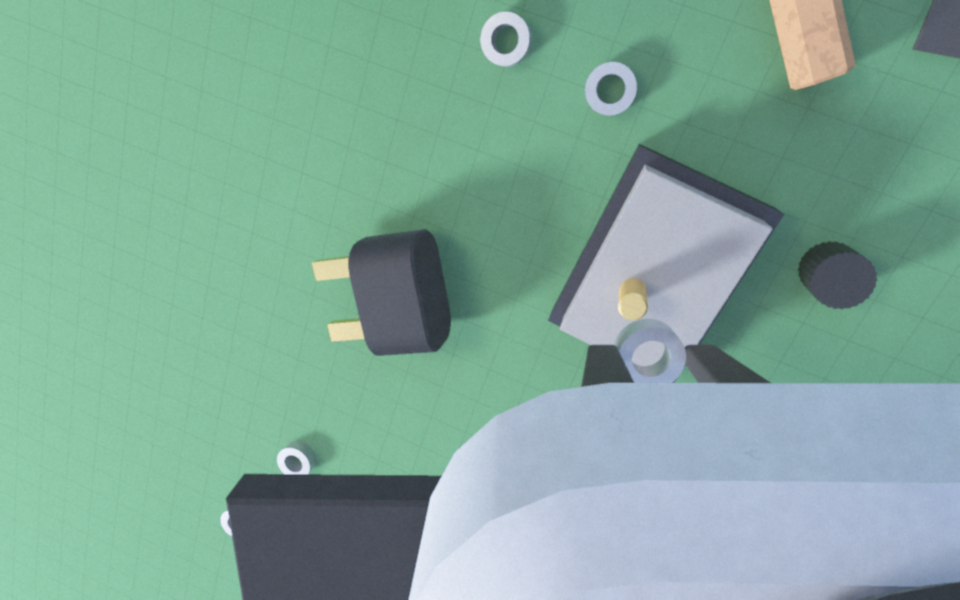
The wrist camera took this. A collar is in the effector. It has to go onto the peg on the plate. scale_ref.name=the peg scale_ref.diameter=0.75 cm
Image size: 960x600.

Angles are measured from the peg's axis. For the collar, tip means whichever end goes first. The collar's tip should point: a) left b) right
b
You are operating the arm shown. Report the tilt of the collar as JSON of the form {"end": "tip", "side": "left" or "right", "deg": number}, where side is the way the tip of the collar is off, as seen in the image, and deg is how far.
{"end": "tip", "side": "left", "deg": 11}
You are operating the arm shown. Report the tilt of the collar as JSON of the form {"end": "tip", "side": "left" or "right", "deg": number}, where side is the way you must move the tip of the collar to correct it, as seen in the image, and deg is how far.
{"end": "tip", "side": "right", "deg": 11}
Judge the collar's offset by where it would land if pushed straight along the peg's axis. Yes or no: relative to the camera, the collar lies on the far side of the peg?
Yes
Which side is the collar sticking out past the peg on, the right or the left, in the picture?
right
